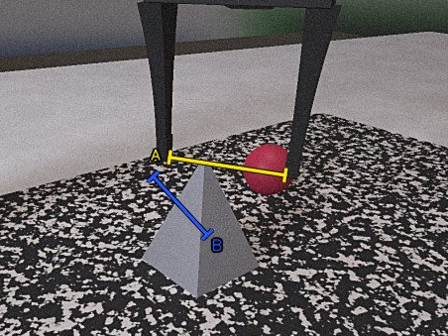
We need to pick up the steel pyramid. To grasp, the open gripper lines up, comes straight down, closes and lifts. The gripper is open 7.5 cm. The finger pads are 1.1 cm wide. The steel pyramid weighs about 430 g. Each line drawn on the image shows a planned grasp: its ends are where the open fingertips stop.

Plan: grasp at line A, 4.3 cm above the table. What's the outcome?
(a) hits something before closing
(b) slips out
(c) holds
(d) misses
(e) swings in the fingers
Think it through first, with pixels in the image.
Open fingertips: (169, 157) and (285, 175)
Way in: clear.
Between the pads: nothing. They close 3.0 cm to the side of it.
Answer: d
